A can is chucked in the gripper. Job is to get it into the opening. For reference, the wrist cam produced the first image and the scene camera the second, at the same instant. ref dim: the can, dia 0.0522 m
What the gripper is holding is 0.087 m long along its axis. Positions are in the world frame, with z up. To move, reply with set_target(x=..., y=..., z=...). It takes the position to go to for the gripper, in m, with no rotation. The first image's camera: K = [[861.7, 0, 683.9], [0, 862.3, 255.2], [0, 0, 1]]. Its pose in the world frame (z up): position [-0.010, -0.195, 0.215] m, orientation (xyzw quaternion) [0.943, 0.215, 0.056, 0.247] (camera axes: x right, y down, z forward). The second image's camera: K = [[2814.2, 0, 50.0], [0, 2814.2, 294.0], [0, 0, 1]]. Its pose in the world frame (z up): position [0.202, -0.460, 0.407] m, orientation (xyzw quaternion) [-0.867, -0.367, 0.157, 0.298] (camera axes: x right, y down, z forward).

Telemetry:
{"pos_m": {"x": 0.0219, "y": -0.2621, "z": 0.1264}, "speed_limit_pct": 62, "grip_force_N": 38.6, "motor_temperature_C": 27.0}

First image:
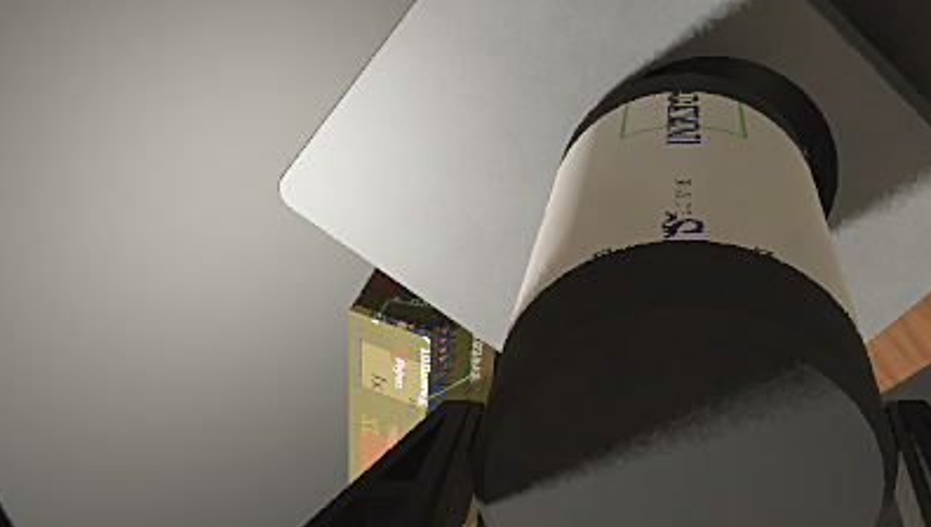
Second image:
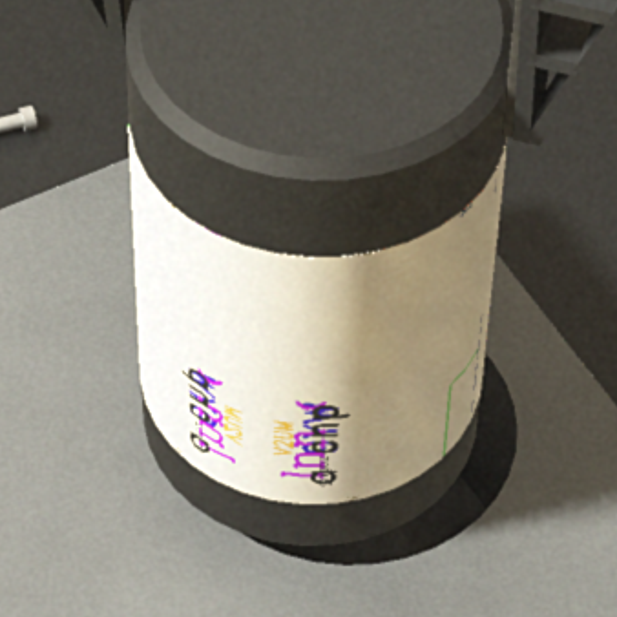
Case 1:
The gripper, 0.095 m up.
set_target(x=0.0219, y=-0.2621, z=0.2214)
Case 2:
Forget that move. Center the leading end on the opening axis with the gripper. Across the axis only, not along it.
set_target(x=0.0263, y=-0.2582, z=0.1264)
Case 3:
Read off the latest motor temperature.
27.0 C
